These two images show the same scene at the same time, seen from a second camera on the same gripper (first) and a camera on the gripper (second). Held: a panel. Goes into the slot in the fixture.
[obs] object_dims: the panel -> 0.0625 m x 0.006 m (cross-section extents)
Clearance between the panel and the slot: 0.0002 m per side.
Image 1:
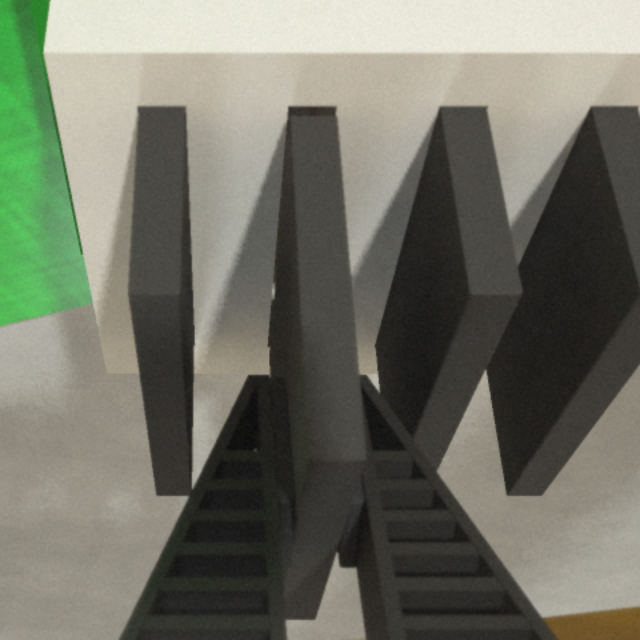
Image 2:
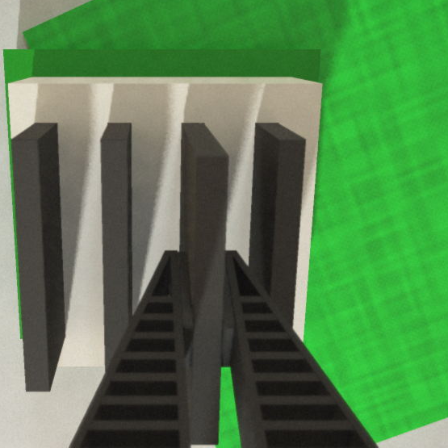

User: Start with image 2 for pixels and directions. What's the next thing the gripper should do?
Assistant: It's lined up and straight, so slide it straight in.
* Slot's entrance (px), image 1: x=296, y=247
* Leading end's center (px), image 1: x=297, y=254
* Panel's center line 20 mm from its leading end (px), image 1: x=303, y=367
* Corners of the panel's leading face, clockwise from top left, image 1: x=290, y=114, x=337, y=114, x=302, y=353, x=269, y=353
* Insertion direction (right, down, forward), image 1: [0.00, -0.85, 0.53]
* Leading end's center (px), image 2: x=190, y=237
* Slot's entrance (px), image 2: x=190, y=235
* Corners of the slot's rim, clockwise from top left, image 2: x=181, y=122, x=205, y=122, x=199, y=338, x=177, y=338
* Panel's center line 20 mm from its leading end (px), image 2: x=196, y=262
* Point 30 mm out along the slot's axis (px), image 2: x=200, y=275
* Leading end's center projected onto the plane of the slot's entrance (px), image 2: x=190, y=235
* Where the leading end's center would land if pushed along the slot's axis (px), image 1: x=297, y=247
